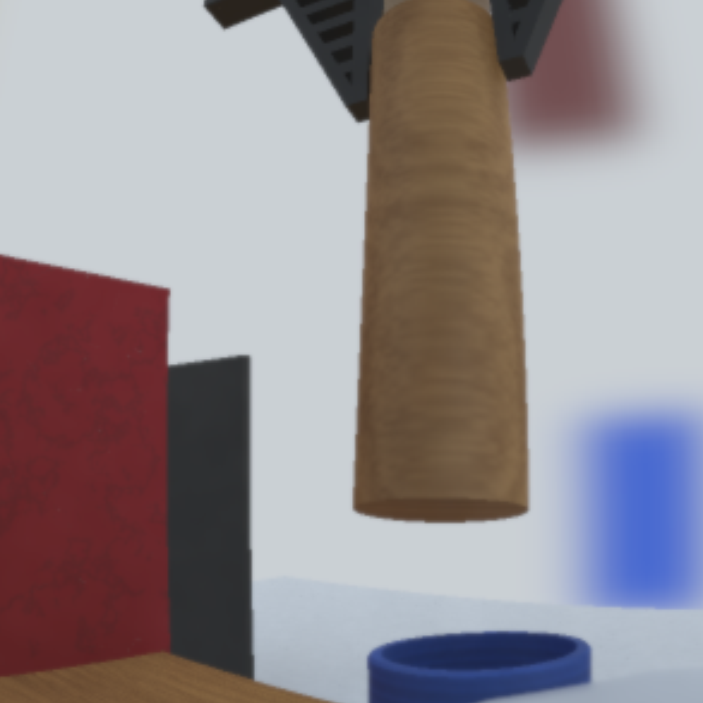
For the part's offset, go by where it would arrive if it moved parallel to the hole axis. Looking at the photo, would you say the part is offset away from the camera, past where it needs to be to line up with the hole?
Yes
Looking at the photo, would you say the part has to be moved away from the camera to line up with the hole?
No
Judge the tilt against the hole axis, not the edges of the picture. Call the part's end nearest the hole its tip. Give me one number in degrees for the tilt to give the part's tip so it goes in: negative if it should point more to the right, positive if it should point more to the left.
-3°
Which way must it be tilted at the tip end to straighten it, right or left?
right
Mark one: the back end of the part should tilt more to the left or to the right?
left
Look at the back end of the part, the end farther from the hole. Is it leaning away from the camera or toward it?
Away
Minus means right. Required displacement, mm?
-4.5 mm
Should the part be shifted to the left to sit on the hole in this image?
No
